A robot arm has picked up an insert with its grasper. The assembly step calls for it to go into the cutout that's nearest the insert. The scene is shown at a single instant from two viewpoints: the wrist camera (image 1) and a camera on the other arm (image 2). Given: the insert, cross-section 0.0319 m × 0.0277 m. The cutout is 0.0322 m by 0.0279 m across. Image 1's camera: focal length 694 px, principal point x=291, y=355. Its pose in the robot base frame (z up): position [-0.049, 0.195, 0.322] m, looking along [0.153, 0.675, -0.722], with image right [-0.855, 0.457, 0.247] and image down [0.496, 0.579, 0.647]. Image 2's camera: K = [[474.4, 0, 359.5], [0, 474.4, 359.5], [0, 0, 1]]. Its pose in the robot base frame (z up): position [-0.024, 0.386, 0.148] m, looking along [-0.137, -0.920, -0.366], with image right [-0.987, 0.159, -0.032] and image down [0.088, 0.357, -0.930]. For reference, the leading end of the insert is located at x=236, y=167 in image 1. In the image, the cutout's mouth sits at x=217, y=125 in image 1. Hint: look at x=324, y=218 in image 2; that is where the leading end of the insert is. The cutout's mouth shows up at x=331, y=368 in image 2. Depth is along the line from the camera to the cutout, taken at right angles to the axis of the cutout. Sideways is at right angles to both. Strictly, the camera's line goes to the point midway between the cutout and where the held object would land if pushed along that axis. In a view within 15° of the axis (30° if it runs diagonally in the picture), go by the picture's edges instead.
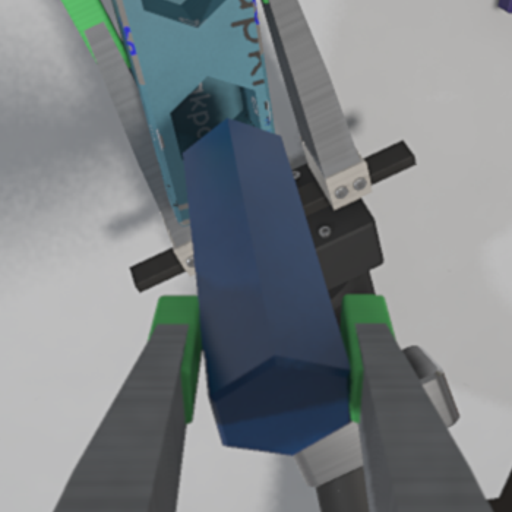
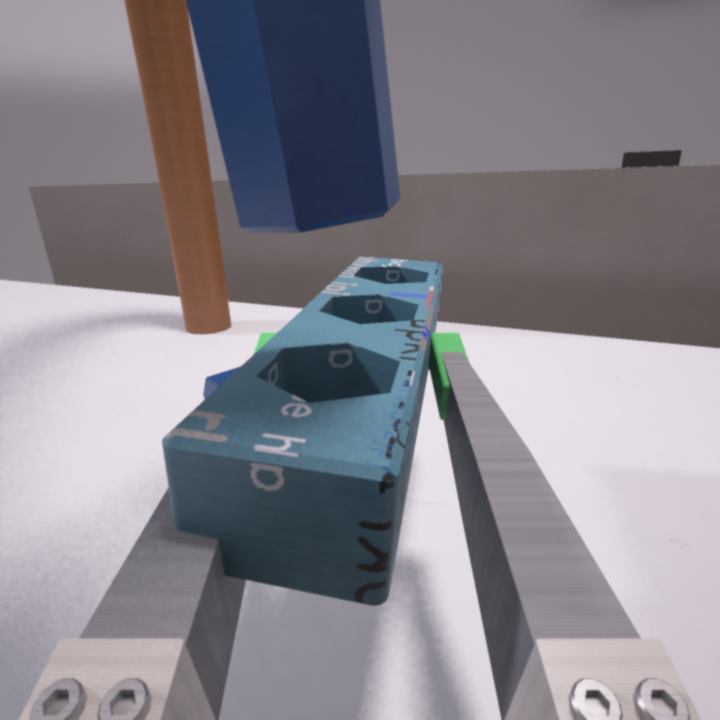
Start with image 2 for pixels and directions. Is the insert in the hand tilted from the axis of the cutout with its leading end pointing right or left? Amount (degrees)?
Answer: Right, 10 degrees
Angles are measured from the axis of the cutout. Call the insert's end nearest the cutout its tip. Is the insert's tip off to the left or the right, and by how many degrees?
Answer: The right, 10°
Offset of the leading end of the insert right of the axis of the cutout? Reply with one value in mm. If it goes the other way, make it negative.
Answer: -2
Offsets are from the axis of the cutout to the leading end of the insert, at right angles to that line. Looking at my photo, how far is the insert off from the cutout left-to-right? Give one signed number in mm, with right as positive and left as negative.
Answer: -2 mm
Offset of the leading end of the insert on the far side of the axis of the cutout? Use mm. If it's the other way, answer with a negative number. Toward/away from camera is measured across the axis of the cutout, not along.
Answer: 2
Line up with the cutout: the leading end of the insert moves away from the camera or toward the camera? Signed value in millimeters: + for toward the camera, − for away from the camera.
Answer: 2
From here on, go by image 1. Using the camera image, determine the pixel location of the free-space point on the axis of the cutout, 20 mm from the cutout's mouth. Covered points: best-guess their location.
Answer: x=234, y=152
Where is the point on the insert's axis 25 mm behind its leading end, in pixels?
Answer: x=246, y=218
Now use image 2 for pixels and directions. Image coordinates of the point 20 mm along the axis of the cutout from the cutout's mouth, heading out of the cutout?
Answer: x=332, y=276
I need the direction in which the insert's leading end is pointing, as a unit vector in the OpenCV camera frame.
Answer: [0.14, 0.90, 0.40]
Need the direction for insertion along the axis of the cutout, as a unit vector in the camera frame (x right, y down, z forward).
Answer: [-0.04, 0.92, 0.40]
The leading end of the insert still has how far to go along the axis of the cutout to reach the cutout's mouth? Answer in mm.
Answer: 31 mm
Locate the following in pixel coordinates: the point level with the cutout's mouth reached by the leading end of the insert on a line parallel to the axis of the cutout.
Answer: x=323, y=364
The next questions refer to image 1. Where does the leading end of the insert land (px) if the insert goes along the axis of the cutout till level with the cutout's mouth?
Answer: x=210, y=123
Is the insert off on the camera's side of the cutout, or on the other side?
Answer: the camera's side
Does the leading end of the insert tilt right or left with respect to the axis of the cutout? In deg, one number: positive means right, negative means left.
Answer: 10
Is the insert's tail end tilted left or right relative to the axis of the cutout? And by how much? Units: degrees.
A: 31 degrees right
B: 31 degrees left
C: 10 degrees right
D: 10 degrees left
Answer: D
